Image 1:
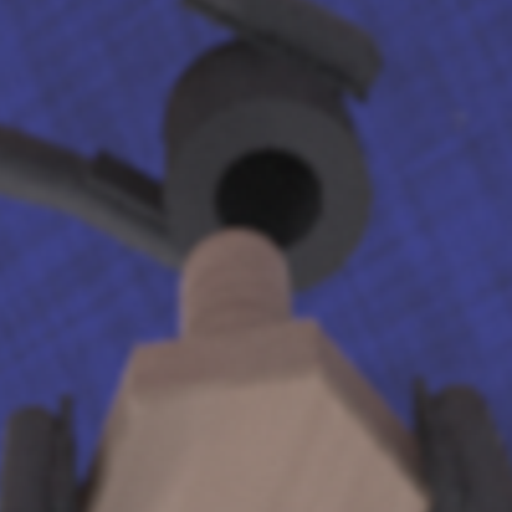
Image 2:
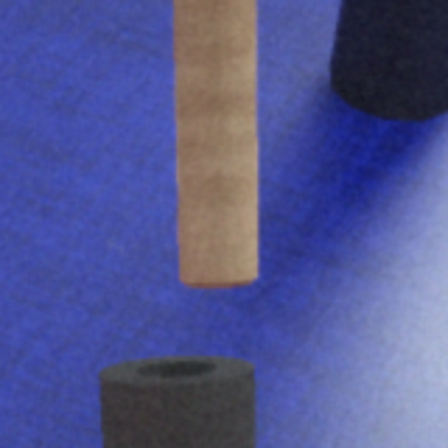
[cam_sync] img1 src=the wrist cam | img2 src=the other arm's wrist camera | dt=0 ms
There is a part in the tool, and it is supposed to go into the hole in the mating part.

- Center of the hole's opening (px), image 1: (268, 200)
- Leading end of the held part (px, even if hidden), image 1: (235, 278)
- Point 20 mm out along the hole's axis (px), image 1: (282, 273)
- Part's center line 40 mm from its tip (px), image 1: (247, 471)
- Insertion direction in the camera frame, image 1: [0.08, -0.36, 0.93]
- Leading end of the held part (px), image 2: (218, 284)
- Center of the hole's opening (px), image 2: (176, 369)
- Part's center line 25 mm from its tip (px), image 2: (214, 36)
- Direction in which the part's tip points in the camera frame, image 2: [0.06, 0.96, 0.27]
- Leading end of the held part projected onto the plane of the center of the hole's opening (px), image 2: (220, 368)
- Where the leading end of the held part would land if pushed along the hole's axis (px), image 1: (231, 244)
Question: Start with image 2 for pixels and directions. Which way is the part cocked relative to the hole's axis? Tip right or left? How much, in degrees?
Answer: Left, 1 degree
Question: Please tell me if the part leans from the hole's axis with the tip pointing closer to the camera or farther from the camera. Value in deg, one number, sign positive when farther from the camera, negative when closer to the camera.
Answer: 1
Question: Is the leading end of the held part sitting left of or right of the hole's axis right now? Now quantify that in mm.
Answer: Right, 4.8 mm
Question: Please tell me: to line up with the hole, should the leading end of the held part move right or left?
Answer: Left
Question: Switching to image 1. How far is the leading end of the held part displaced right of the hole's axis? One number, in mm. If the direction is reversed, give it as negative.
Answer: -3.6
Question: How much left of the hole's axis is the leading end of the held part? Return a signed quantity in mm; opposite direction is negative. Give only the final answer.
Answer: 3.6
